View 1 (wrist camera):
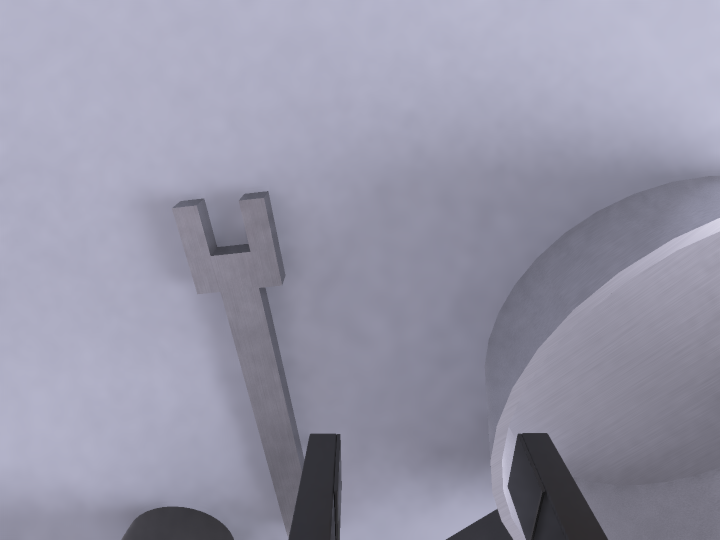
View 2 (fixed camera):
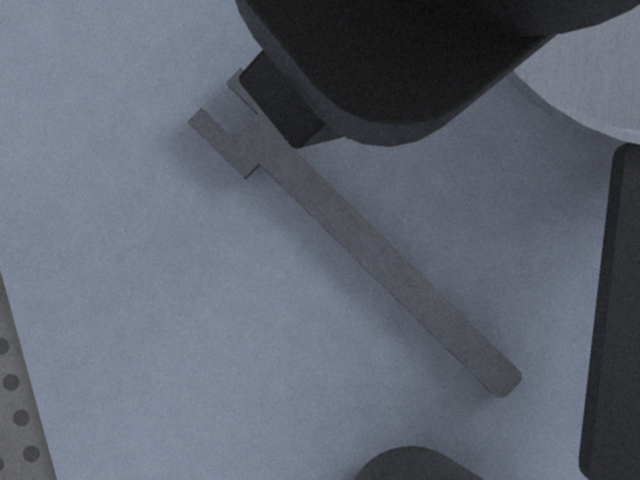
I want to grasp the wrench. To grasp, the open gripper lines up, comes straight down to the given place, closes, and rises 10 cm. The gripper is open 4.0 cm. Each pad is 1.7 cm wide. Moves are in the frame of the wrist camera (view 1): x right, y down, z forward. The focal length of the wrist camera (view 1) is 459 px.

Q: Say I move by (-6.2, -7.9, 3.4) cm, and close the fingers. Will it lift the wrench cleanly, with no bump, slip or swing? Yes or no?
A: No

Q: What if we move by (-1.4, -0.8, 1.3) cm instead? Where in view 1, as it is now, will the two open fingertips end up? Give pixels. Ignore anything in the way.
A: (289, 408) and (441, 408)

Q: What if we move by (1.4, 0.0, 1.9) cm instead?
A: (394, 432) and (540, 432)

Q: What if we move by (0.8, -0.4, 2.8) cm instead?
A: (372, 409) and (507, 408)

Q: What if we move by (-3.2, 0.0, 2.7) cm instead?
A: (236, 422) and (372, 422)

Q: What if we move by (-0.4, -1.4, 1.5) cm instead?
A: (330, 386) and (479, 385)

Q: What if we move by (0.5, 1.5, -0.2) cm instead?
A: (361, 528) and (535, 528)
